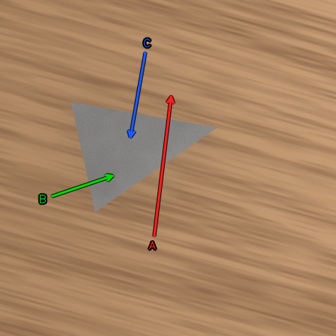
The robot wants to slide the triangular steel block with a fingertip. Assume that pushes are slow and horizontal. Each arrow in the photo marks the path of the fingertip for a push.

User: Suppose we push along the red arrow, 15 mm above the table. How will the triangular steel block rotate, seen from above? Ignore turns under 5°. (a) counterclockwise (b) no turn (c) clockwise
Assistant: a
